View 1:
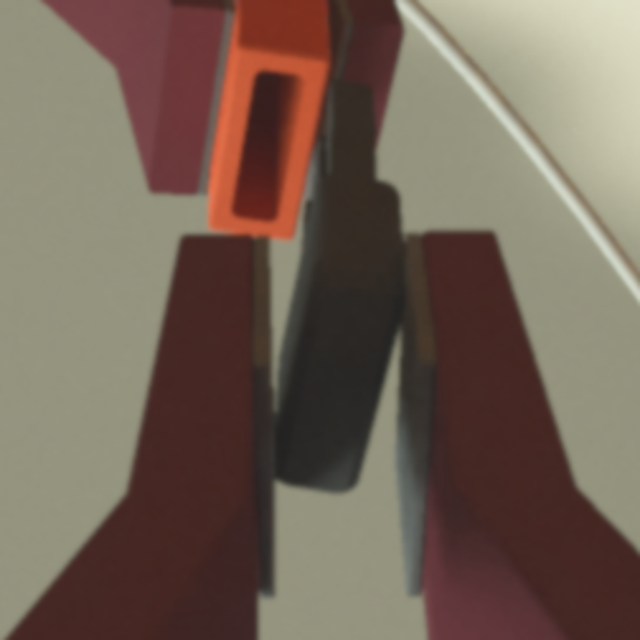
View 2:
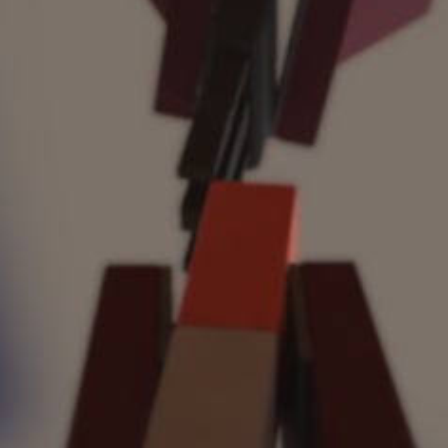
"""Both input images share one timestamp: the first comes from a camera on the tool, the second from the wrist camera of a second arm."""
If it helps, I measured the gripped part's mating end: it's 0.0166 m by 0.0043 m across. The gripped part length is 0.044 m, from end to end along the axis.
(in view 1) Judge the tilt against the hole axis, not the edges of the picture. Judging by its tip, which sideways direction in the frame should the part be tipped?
Left

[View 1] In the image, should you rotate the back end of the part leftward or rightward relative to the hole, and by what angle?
Rightward, 2°

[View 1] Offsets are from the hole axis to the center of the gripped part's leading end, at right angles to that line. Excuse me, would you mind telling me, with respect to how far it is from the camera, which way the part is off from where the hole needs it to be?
Too near the camera

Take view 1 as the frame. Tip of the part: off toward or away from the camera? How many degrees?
Away, 5°

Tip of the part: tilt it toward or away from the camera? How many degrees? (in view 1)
Toward, 5°

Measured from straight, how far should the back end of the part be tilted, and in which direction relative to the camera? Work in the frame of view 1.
5°, away from the camera

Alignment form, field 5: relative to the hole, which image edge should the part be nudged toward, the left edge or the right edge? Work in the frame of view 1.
Left edge

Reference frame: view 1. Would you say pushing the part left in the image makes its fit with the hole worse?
No

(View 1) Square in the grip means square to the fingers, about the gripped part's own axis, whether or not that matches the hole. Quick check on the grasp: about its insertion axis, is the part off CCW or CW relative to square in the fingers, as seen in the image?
CW
